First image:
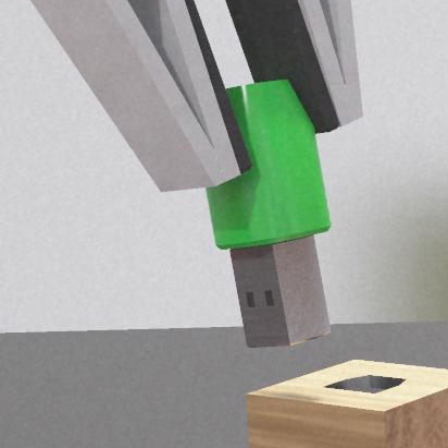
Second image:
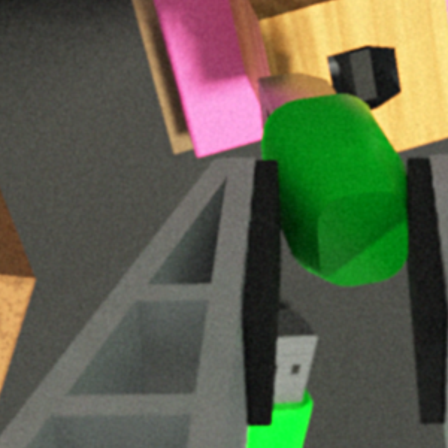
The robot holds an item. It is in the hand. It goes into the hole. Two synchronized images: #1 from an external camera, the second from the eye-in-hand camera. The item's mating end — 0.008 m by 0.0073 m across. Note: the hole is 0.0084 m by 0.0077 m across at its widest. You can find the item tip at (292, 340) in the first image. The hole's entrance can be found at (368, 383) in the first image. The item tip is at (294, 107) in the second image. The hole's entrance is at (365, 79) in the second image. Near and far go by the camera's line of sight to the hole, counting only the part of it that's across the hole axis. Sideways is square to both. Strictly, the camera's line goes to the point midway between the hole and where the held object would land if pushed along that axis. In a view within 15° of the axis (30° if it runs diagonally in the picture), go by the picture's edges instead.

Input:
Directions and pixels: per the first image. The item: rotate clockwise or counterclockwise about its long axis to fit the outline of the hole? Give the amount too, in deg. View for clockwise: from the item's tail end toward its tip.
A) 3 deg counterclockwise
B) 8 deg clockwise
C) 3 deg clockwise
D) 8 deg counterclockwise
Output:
D

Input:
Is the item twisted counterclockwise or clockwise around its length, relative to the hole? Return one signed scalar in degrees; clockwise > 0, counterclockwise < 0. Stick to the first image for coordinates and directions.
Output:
+8

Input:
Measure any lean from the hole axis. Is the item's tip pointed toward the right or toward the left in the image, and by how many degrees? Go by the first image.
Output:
Toward the right, 7°

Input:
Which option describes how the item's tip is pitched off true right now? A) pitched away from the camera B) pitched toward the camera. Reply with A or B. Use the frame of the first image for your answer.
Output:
B

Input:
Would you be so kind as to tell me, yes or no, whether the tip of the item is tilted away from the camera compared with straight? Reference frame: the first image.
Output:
No

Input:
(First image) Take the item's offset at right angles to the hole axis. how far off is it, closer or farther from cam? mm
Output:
closer, 5 mm
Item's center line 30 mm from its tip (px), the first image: (247, 88)
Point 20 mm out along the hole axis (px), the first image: (359, 220)
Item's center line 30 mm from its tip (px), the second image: (362, 238)
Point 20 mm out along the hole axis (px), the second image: (421, 176)
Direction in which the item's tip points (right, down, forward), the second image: [-0.23, -0.46, 0.86]
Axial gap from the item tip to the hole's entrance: 7 mm
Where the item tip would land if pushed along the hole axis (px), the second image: (278, 75)
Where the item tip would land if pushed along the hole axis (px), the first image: (296, 397)

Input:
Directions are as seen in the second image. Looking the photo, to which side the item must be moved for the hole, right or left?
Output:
Right

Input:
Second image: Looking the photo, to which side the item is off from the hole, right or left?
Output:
Left
